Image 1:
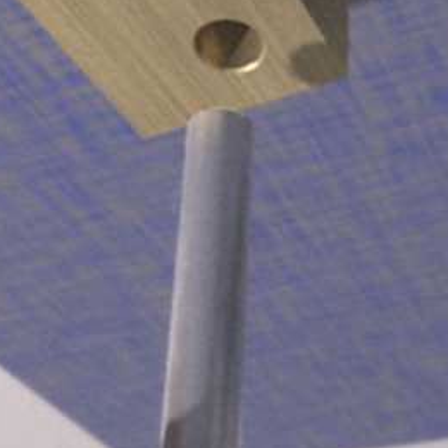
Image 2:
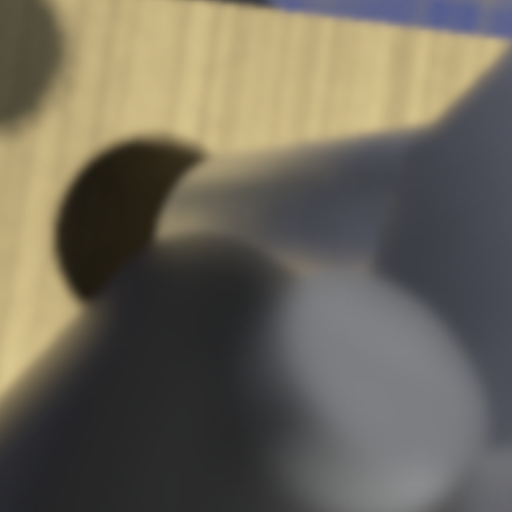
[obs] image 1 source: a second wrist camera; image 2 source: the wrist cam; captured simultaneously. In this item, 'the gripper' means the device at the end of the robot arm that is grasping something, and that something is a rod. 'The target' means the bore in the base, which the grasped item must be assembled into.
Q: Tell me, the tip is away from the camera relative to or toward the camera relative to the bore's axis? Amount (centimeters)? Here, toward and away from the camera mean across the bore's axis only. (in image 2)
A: 0.00 cm

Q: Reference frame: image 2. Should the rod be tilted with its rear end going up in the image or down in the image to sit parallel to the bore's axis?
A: down

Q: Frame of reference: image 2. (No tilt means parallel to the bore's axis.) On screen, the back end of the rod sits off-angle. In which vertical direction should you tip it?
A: Down

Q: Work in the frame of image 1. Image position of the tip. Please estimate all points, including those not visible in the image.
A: (221, 121)

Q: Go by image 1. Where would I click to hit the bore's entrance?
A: (229, 46)

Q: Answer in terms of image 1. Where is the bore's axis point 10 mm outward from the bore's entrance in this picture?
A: (223, 108)

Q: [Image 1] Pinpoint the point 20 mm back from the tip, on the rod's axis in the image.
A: (211, 274)

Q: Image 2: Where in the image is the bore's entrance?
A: (148, 231)

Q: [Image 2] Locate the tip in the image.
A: (235, 242)

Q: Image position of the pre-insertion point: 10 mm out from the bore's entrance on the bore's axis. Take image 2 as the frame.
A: (220, 240)

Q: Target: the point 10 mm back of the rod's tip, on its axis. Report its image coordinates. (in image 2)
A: (322, 234)

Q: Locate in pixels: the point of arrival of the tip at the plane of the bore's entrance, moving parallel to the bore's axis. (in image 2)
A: (148, 232)

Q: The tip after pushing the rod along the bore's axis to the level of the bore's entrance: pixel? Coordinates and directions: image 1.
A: (229, 46)

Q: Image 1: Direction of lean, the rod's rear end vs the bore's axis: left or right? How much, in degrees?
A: 1 deg right

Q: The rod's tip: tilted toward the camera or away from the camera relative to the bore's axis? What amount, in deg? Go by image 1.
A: 4 deg toward
